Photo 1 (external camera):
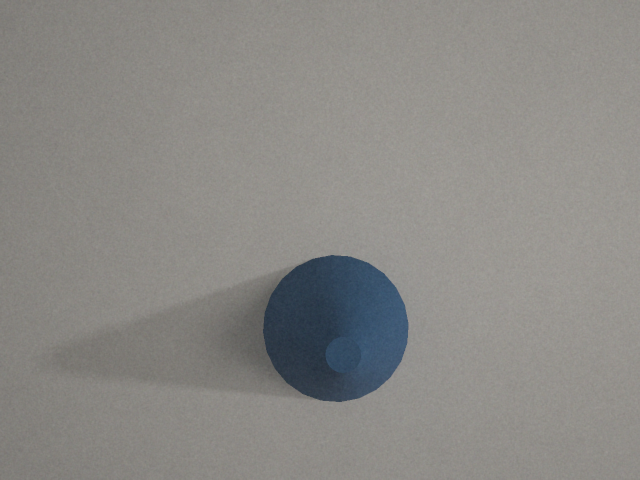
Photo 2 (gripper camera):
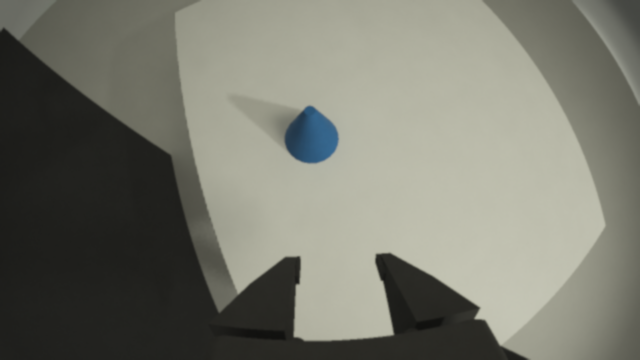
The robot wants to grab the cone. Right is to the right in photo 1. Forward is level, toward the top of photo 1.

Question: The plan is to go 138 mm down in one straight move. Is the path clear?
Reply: Yes
